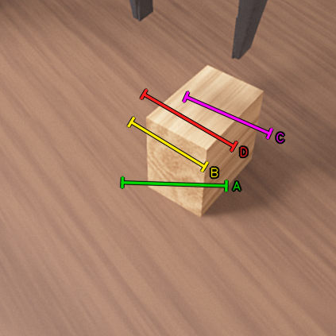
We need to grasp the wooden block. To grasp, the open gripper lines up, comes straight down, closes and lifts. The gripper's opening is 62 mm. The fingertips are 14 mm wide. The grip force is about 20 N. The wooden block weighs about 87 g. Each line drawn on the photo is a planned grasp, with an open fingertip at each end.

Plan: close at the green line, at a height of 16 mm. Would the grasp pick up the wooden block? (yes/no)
no
